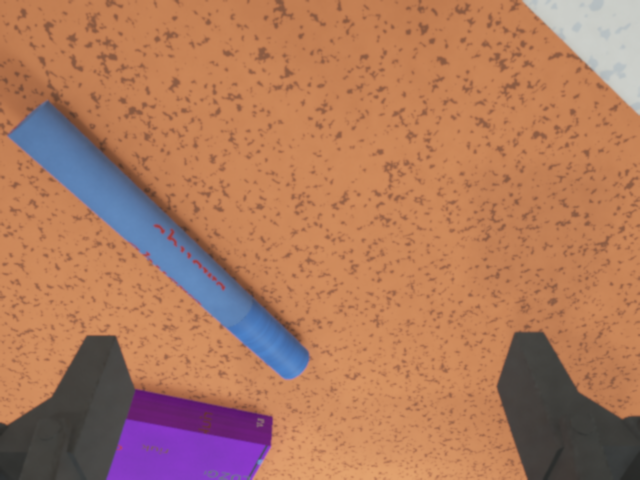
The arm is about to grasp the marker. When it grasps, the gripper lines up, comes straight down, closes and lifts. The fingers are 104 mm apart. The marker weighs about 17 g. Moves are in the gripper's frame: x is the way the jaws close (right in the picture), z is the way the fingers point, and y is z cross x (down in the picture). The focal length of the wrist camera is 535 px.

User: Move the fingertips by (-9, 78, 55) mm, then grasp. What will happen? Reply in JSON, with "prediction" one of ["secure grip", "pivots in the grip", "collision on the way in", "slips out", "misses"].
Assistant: {"prediction": "slips out"}
